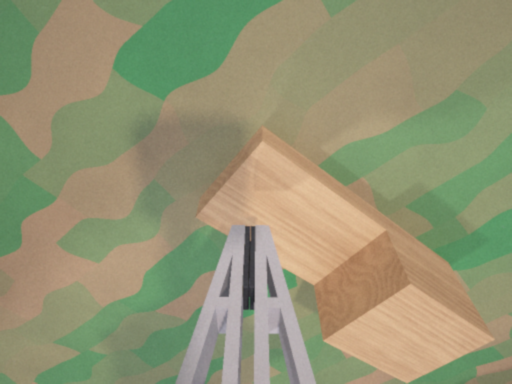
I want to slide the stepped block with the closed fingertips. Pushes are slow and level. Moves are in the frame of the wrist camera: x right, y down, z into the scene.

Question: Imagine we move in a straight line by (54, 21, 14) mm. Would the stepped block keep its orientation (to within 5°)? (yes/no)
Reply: no

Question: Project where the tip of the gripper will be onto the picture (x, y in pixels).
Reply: (401, 290)

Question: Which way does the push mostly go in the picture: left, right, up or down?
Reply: right

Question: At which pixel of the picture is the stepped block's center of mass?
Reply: (364, 274)

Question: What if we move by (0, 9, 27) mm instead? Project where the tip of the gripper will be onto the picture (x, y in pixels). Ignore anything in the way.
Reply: (251, 250)

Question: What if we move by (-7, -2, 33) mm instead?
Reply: (235, 221)

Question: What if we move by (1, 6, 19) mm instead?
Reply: (254, 245)

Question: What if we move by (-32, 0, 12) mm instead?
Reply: (159, 232)

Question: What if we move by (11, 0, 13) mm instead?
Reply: (280, 232)
